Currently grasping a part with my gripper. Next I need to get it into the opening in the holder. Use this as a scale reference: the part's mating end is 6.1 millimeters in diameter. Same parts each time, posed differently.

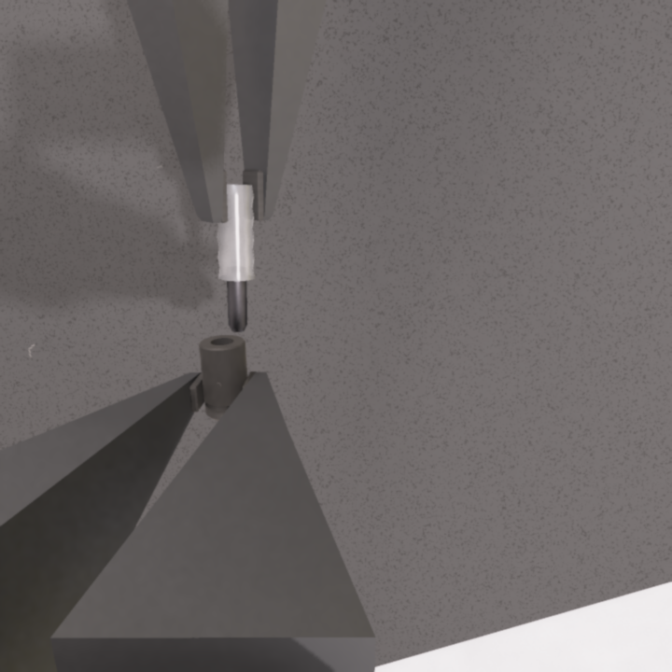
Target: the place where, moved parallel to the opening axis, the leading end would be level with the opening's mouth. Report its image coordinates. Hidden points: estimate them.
(238, 331)

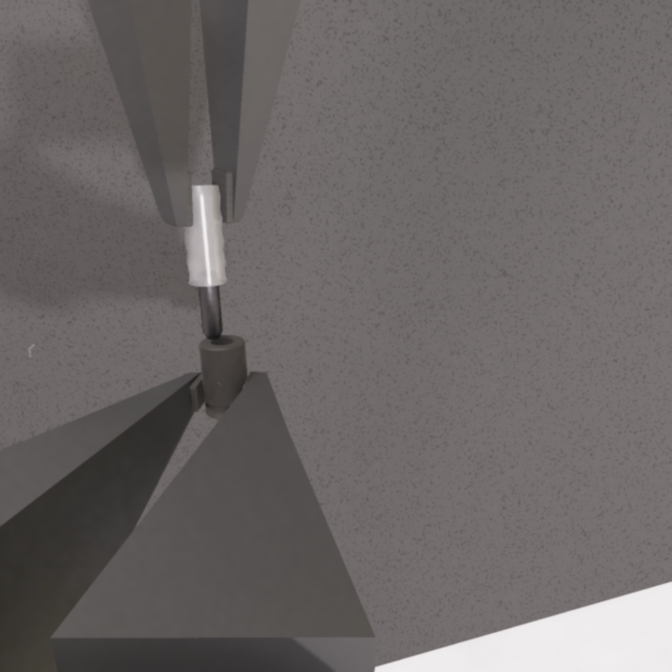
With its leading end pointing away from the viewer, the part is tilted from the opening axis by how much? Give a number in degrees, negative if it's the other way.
0
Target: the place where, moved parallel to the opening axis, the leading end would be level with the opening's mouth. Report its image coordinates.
(213, 338)

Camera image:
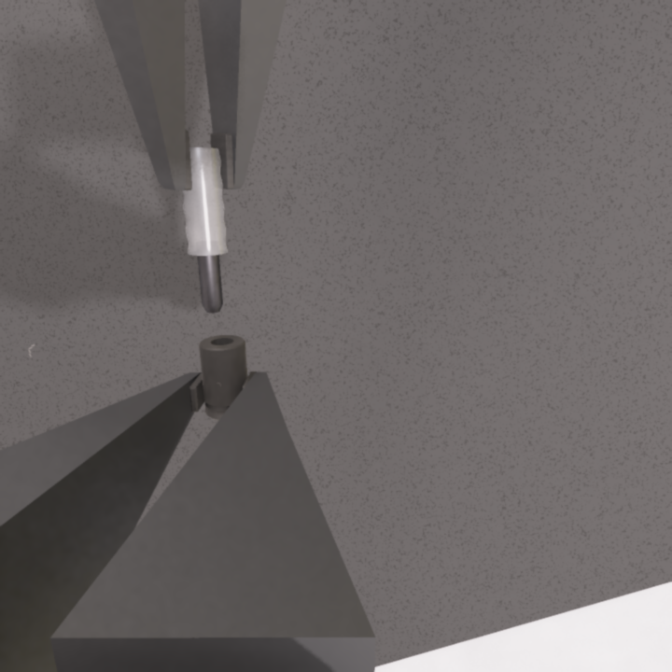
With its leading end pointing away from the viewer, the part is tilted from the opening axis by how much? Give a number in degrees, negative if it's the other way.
0
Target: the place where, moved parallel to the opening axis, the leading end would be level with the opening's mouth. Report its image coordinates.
(215, 341)

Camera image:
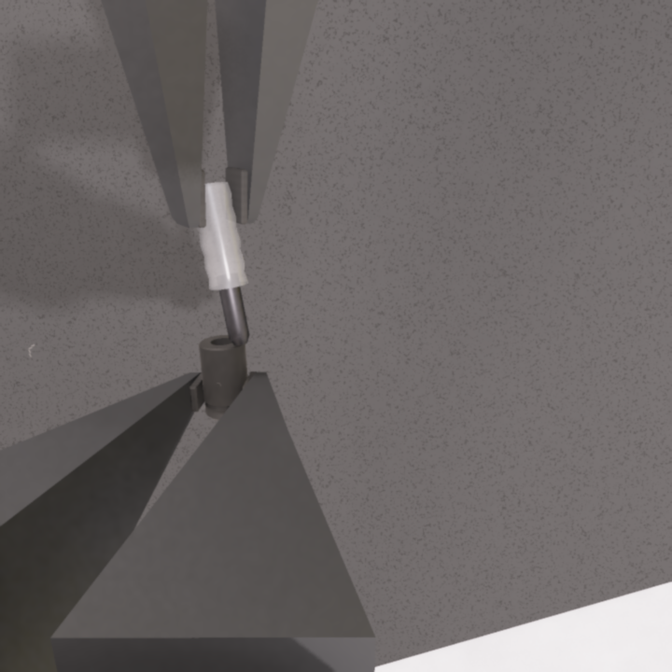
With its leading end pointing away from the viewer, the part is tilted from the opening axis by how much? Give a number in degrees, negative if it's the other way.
-5
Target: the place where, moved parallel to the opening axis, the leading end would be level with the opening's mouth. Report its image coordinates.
(240, 346)

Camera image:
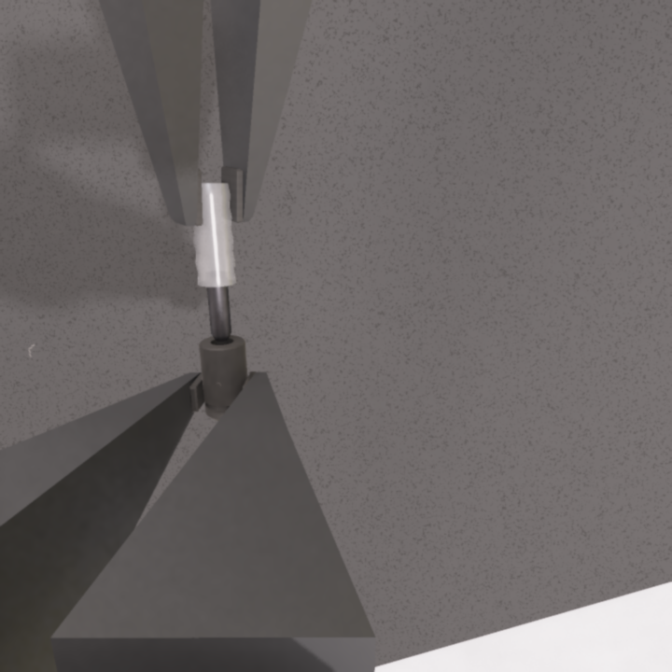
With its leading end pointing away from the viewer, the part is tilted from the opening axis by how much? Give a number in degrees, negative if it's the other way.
0
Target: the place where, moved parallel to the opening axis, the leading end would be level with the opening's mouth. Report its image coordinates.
(222, 341)

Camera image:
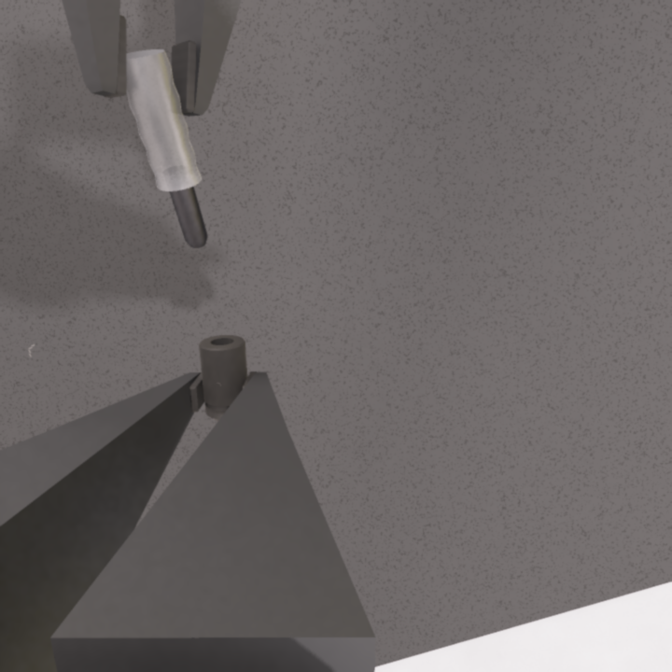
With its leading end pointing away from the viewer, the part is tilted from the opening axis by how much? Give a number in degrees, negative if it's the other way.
19
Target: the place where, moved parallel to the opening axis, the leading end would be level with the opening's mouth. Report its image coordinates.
(208, 349)

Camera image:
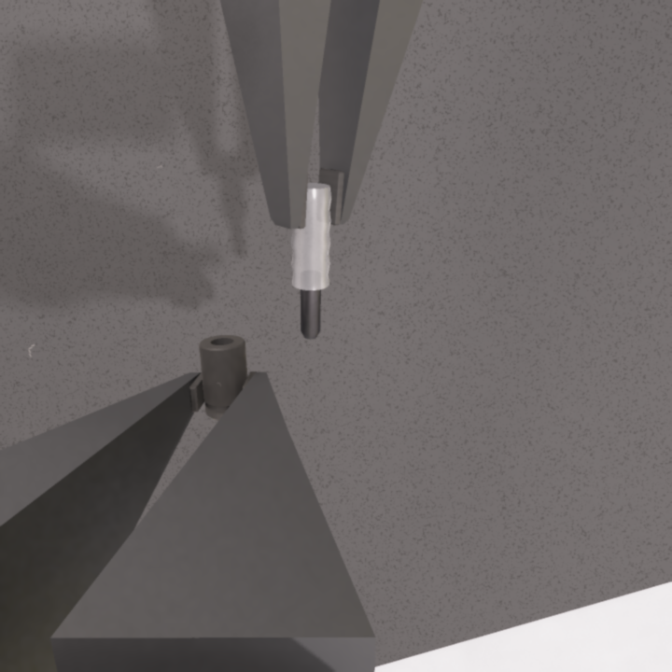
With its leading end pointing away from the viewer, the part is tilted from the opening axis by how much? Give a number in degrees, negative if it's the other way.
8
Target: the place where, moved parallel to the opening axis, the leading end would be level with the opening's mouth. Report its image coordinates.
(310, 337)

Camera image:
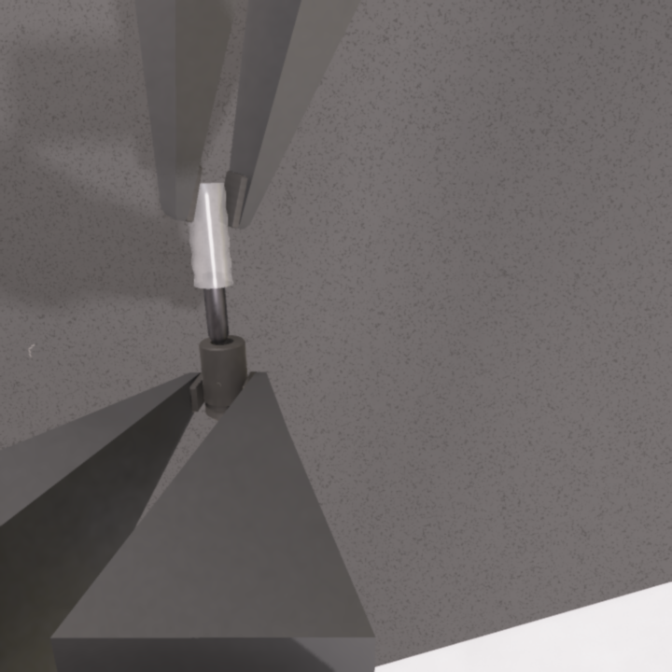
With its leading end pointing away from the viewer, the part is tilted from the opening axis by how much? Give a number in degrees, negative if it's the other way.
0
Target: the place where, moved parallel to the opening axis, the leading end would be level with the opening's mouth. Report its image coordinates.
(219, 343)
